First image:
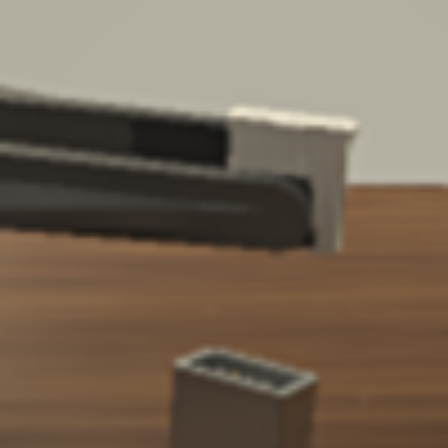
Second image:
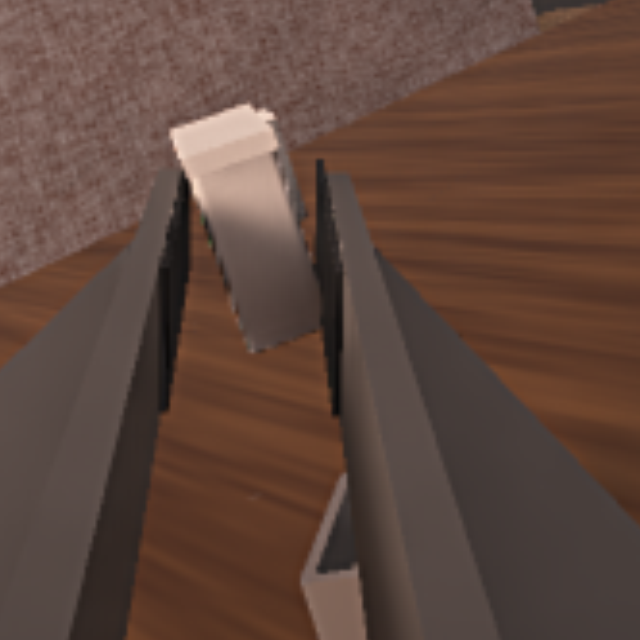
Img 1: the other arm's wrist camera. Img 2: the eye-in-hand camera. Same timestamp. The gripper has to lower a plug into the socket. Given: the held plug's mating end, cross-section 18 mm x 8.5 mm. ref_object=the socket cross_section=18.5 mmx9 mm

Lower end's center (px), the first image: [282, 242]
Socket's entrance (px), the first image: [246, 370]
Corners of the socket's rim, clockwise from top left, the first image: [183, 363], [213, 351], [309, 377], [280, 390]
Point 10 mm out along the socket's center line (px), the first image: [251, 310]
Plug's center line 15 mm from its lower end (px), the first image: [291, 149]
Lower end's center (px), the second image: [279, 315]
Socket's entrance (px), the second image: [375, 516]
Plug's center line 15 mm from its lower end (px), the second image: [233, 175]
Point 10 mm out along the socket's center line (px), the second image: [344, 422]
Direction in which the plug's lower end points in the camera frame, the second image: [0.32, 0.95, 0.06]
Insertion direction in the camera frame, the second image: [0.32, 0.95, 0.06]
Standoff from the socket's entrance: 21 mm
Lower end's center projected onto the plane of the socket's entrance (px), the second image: [343, 509]
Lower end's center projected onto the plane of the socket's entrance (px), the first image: [271, 368]
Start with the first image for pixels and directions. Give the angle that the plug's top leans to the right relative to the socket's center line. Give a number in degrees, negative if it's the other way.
0.0
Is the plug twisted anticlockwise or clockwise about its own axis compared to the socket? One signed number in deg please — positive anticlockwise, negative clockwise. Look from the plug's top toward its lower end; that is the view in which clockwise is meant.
22.9
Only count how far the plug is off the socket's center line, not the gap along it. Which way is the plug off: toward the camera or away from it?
Away from the camera, 2 mm.
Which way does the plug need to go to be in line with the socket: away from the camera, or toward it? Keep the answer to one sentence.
It needs to go toward the camera.
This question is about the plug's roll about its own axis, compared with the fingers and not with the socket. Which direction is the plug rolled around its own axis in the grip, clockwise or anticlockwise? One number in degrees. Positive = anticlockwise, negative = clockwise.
7.6
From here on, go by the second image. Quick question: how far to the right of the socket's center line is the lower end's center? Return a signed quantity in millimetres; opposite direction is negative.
-3
